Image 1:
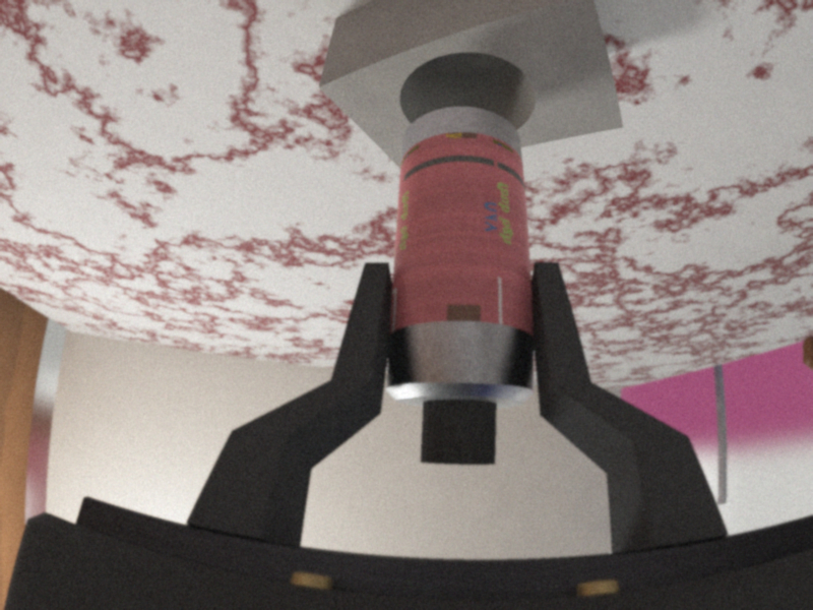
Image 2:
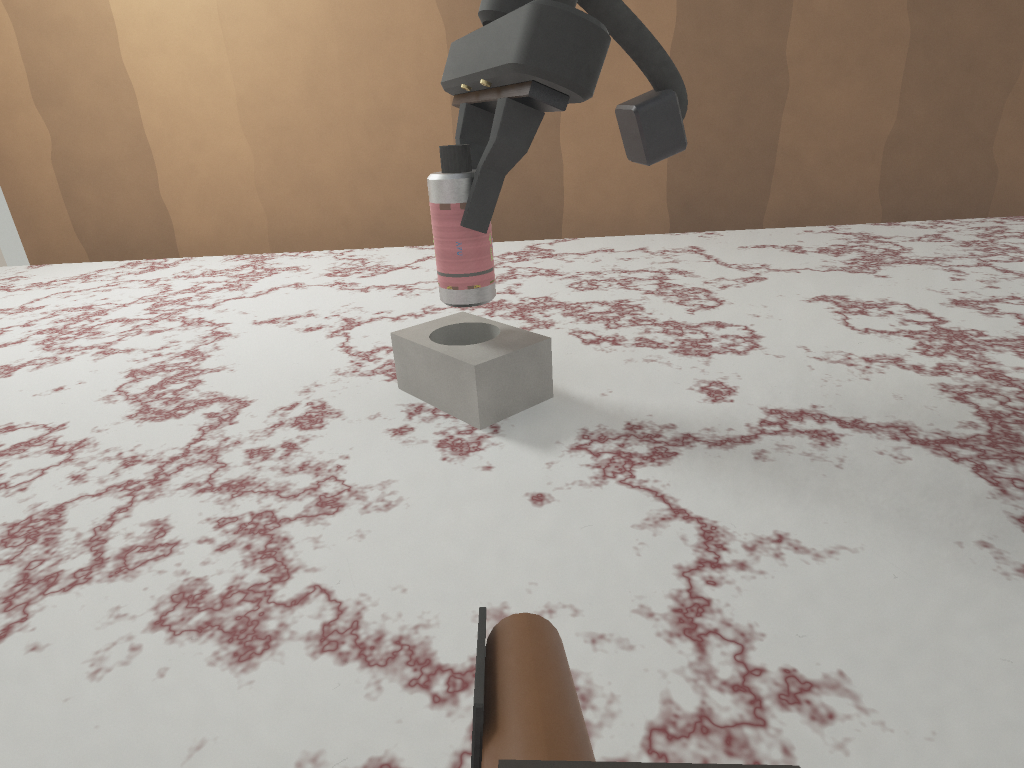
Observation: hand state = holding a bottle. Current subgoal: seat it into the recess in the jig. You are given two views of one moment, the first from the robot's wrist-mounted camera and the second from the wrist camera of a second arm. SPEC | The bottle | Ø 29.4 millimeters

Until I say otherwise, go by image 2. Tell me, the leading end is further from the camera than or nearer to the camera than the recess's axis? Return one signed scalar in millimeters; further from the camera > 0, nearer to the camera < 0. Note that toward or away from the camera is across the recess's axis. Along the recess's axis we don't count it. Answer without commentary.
+2.8

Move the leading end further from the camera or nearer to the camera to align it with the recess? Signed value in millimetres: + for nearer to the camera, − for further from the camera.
+2.8

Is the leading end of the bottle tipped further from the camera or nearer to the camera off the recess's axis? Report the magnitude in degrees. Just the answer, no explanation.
0 degrees
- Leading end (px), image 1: (461, 140)
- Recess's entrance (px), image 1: (467, 102)
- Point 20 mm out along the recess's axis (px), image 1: (469, 159)
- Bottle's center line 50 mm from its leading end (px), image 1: (461, 336)
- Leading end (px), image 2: (468, 300)
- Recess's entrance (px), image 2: (464, 333)
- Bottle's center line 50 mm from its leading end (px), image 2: (459, 201)
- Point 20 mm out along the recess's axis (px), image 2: (461, 296)
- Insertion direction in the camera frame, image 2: [0.06, 0.92, 0.40]
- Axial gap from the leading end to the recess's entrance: 17.0 mm
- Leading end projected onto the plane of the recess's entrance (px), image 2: (471, 331)
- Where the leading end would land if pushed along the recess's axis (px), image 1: (460, 92)

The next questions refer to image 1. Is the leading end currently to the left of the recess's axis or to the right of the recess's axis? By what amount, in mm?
Left, 1.9 mm
